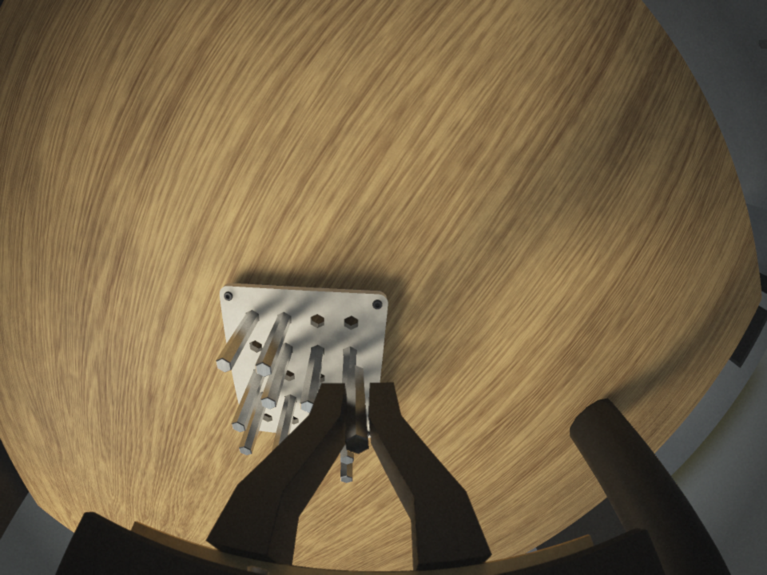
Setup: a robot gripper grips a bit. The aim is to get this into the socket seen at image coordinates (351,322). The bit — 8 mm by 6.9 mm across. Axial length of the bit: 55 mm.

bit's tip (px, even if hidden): [355, 372]
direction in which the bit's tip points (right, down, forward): [-0.07, -0.13, 0.99]
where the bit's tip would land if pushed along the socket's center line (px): [355, 336]
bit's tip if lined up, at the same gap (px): [350, 357]
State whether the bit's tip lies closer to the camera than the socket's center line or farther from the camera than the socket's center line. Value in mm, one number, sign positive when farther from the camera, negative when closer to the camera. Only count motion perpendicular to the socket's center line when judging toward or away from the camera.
8.3
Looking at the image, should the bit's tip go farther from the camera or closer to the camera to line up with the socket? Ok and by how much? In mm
closer, 8.3 mm
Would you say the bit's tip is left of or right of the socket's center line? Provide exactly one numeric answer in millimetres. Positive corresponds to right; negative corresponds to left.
2.5
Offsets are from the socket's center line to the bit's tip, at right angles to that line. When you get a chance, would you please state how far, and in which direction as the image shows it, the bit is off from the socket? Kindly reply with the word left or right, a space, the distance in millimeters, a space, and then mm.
right 2.5 mm
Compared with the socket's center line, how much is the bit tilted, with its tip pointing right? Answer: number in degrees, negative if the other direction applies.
0.0
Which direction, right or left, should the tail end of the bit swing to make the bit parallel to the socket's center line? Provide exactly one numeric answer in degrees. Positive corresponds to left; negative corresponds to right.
0.0
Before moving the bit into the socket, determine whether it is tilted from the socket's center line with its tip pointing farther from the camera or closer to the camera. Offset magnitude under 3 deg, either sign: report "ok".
farther
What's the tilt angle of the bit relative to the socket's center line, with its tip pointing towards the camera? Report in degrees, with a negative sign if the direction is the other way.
-13.4
